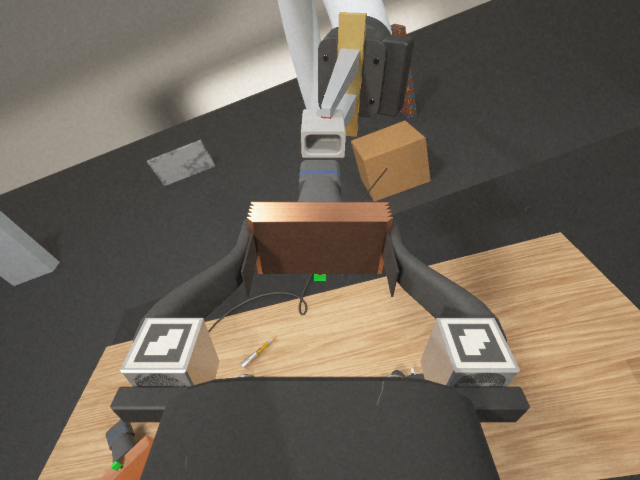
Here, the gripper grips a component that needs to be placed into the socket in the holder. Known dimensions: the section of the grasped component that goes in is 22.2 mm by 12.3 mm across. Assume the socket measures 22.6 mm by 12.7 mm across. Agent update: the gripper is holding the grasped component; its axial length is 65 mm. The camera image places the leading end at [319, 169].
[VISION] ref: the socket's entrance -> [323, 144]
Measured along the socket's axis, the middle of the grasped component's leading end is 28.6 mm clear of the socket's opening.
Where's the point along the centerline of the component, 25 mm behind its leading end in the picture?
[319, 195]
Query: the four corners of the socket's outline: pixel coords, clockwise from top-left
[305, 135], [341, 135], [340, 153], [305, 153]
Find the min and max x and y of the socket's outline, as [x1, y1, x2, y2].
[305, 135, 341, 153]
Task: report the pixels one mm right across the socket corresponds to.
1.6
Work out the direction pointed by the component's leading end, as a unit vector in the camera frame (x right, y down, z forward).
[0.00, -0.70, 0.72]
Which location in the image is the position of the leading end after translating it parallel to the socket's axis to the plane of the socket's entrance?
[319, 144]
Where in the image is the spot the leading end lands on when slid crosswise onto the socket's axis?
[323, 169]
